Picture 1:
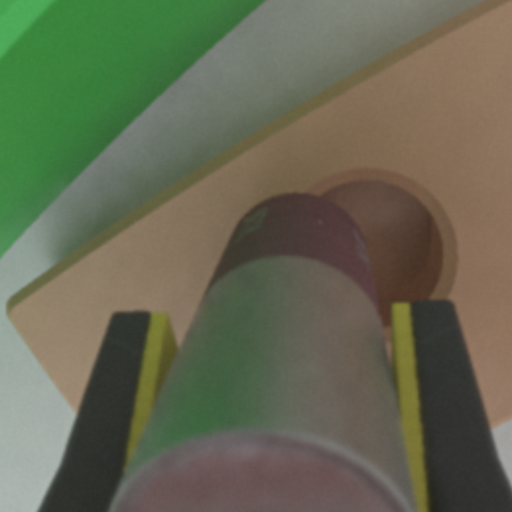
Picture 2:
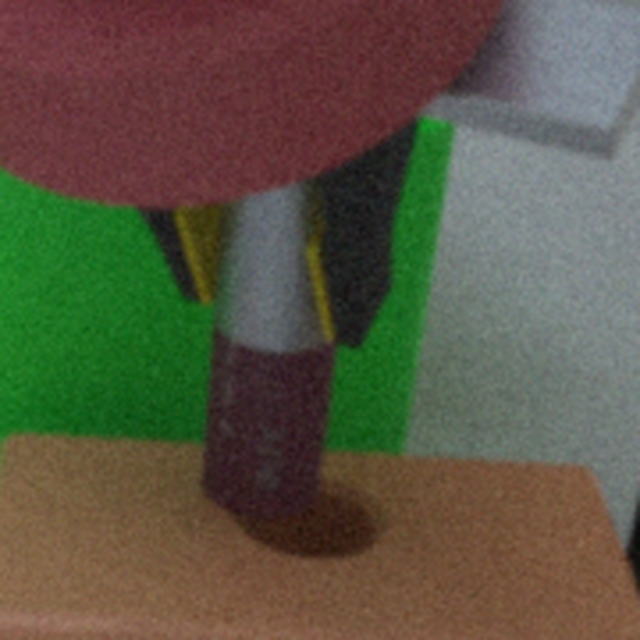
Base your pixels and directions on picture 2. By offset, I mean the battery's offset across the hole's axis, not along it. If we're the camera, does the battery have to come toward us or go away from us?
toward us

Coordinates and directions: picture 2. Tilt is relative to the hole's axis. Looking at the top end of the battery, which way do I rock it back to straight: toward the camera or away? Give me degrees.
Away from the camera, 4°

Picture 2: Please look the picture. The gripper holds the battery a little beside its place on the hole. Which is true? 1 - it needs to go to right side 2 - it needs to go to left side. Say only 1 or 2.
1

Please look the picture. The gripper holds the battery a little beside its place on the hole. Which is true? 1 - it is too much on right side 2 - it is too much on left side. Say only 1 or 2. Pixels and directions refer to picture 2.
2

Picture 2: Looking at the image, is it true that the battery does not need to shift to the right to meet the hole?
No
